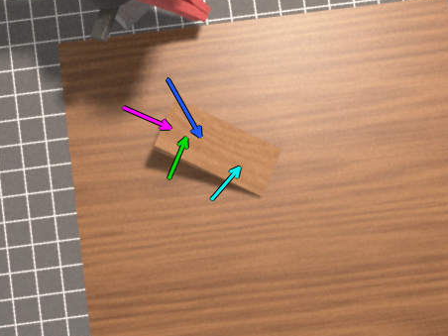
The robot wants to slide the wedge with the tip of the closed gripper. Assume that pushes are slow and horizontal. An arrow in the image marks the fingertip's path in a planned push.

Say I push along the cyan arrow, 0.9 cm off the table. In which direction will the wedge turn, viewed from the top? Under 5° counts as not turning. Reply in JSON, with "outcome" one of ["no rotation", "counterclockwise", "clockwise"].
{"outcome": "counterclockwise"}
